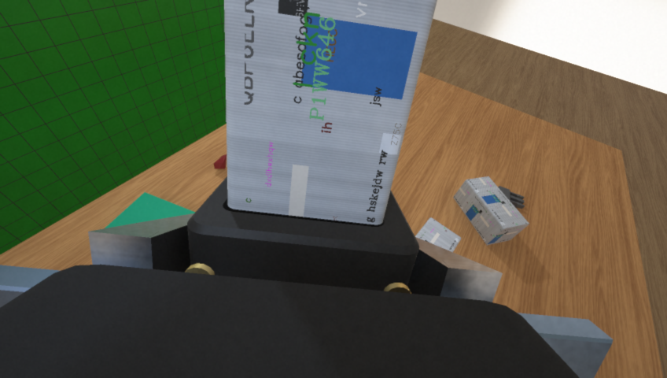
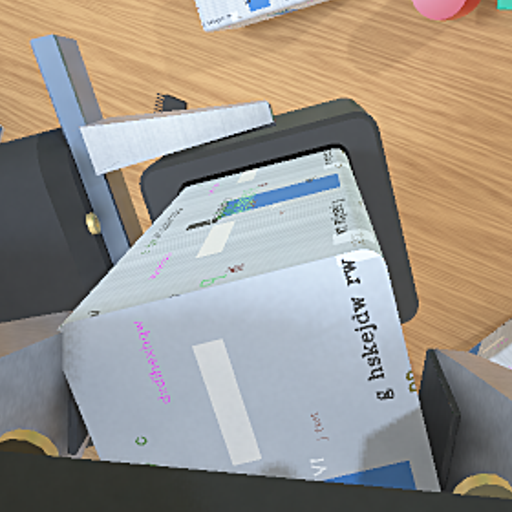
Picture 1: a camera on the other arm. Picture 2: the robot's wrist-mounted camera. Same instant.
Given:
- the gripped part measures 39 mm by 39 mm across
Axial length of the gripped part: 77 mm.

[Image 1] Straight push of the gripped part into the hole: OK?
Yes. It's lined up and straight, so slide it straight in.
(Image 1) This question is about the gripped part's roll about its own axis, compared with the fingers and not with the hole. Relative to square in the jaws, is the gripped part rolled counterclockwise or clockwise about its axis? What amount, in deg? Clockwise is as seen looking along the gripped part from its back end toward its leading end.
22° counterclockwise
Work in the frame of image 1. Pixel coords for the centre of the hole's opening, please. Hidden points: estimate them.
(308, 185)
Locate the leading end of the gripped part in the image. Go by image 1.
(310, 184)
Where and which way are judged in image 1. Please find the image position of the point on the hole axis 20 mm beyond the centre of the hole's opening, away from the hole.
(316, 120)
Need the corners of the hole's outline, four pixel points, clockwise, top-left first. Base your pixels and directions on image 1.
(257, 157), (365, 169), (386, 228), (218, 210)
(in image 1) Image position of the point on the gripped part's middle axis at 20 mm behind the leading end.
(317, 119)
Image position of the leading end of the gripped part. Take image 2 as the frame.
(283, 247)
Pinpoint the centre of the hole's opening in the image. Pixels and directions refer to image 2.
(283, 245)
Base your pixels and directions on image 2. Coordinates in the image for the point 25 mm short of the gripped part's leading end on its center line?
(278, 283)
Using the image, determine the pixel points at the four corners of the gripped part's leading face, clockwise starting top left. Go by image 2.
(178, 188), (344, 146), (382, 301), (227, 339)
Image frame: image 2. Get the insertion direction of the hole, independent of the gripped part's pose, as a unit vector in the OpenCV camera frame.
[-0.03, -0.27, 0.96]
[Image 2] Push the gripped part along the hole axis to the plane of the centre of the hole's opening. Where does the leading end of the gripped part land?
(283, 246)
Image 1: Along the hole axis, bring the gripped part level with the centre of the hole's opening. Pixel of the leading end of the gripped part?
(310, 185)
